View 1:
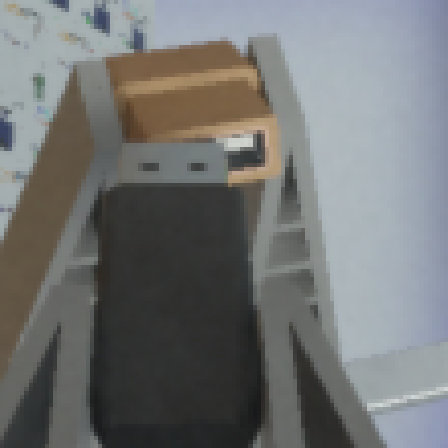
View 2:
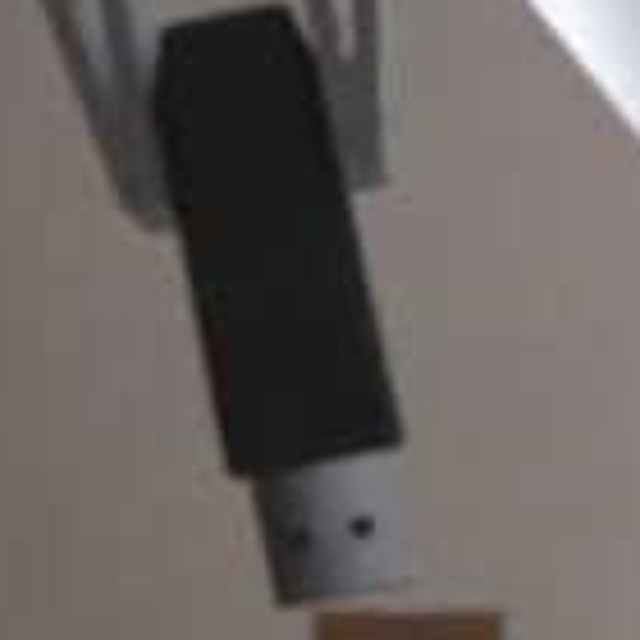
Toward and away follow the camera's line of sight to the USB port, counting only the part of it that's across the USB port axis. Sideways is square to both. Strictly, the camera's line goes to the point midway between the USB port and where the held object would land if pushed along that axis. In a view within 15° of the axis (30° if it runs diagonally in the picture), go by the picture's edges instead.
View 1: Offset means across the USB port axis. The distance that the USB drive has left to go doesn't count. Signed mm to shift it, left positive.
-4.2 mm
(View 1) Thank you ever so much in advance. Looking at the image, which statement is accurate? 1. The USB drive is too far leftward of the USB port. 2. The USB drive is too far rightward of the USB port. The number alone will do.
1
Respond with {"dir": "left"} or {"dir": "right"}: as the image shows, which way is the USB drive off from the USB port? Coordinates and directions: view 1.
{"dir": "left"}
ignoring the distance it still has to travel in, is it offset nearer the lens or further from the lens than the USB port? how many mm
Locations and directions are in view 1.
nearer the lens, 3.2 mm
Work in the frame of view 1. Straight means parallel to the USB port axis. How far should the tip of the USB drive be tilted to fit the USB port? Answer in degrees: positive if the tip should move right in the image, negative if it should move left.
-14°
